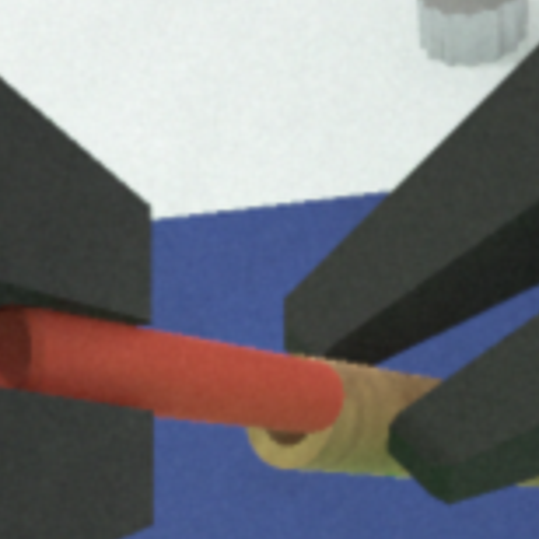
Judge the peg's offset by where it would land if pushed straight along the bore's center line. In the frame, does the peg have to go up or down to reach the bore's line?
It has to go down in the frame.
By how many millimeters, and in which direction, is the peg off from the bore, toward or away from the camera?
7.8 mm toward the camera
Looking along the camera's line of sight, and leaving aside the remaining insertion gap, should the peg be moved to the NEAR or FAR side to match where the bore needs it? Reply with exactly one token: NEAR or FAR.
FAR
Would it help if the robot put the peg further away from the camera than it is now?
Yes
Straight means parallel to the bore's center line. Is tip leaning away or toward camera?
away
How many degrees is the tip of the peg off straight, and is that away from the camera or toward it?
7°, away from the camera
